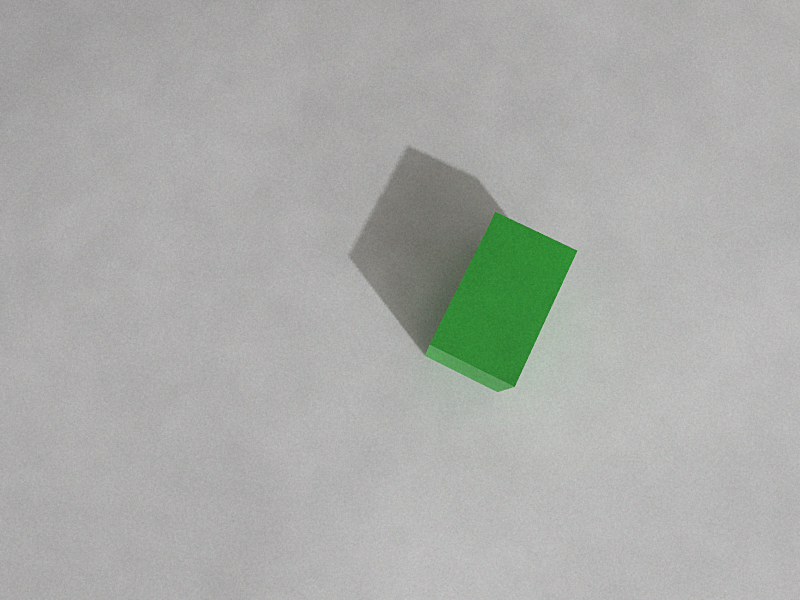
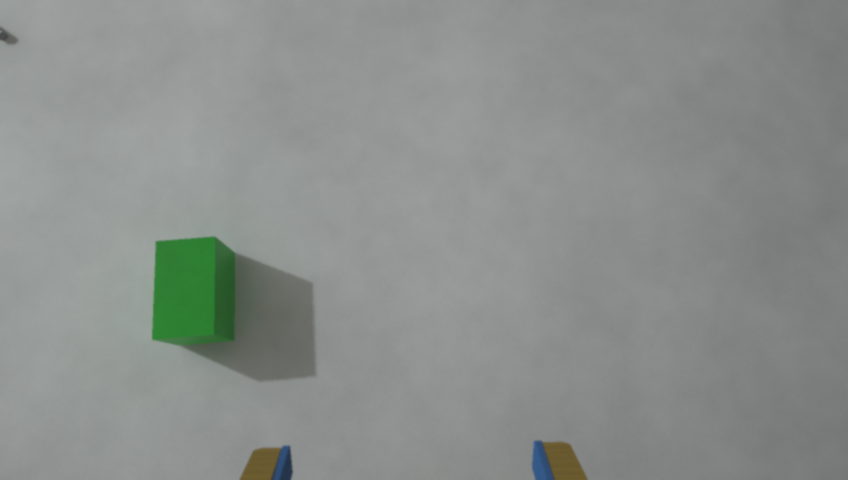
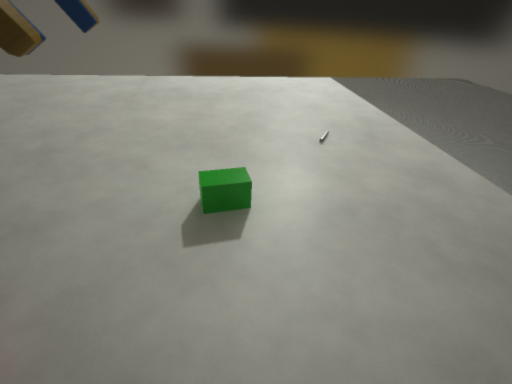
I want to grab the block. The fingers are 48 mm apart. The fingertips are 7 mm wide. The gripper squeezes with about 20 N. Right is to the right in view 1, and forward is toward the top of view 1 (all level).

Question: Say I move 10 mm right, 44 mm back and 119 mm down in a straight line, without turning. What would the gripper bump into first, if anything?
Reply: Nothing
